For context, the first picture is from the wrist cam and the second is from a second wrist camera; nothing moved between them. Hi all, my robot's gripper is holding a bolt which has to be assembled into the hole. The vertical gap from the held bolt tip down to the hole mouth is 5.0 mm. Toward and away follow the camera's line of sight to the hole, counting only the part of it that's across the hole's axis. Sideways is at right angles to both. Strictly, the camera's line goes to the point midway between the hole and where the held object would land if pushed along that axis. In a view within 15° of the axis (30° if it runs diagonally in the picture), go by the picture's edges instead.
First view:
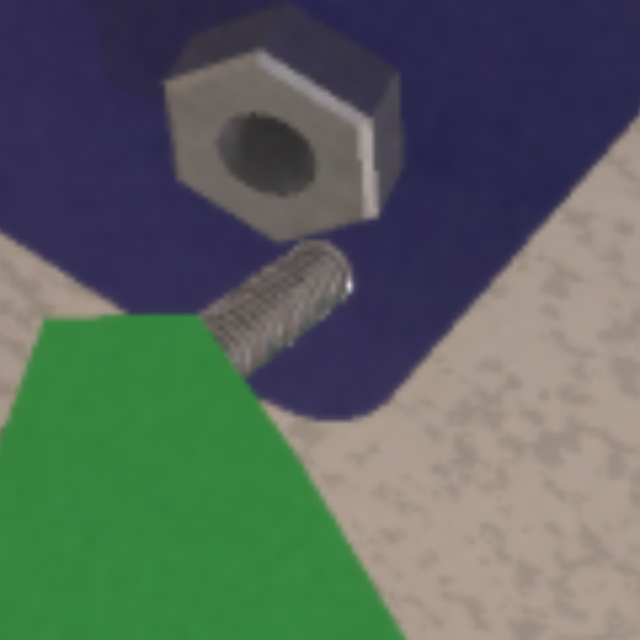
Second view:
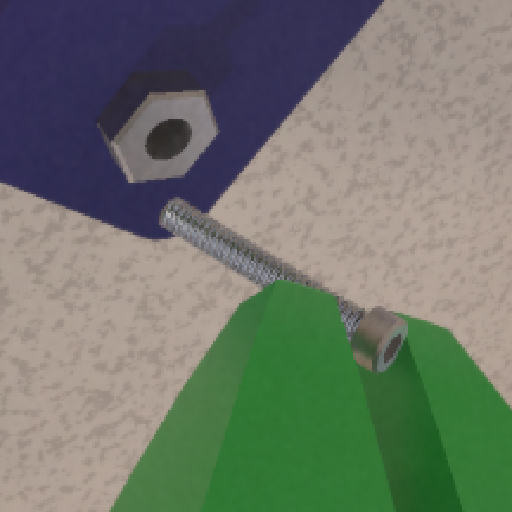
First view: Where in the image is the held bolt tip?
(320, 272)
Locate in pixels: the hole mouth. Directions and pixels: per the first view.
(266, 155)
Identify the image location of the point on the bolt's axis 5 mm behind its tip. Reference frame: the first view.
(266, 313)
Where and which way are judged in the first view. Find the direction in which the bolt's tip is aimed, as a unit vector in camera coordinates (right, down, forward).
[0.57, -0.24, 0.79]
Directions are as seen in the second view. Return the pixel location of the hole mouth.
(168, 139)
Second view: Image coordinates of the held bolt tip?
(170, 212)
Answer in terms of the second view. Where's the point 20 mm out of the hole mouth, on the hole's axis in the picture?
(281, 287)
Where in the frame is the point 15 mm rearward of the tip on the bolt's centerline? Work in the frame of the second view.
(307, 296)
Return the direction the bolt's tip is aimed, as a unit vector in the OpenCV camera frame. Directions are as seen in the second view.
[-0.77, -0.41, 0.50]
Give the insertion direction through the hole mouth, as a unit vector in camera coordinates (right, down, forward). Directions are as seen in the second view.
[-0.48, -0.55, 0.68]
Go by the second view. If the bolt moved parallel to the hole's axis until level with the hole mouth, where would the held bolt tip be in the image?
(146, 178)
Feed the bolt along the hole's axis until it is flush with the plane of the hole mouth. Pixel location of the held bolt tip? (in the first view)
(360, 196)
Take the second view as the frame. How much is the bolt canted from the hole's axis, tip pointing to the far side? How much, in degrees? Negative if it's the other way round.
-9
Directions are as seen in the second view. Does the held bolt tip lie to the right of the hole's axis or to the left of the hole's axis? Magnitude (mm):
4 mm left
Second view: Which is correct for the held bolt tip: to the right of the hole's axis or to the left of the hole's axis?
Left
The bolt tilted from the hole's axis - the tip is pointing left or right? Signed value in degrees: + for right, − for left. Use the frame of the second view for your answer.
-20
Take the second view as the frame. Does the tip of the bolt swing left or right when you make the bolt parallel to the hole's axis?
Right
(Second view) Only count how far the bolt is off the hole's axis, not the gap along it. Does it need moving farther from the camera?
No.
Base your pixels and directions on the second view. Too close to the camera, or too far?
Too far.
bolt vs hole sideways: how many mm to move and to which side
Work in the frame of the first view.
4 mm, left
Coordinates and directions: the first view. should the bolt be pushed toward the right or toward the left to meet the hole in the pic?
toward the left
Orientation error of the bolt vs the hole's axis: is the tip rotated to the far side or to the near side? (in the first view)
Far side
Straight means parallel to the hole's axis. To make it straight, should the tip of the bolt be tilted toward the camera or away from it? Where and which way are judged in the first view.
The tip should be tilted 17° toward the camera.
